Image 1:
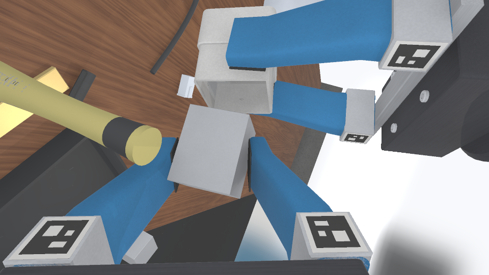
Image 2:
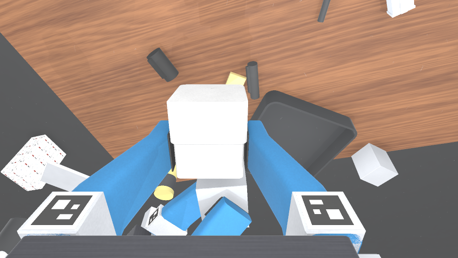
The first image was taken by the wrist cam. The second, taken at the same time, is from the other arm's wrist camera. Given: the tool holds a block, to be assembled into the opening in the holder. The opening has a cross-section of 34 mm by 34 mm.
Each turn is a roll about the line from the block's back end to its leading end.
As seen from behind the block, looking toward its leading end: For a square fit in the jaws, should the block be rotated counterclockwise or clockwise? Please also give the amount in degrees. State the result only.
10.4 deg clockwise
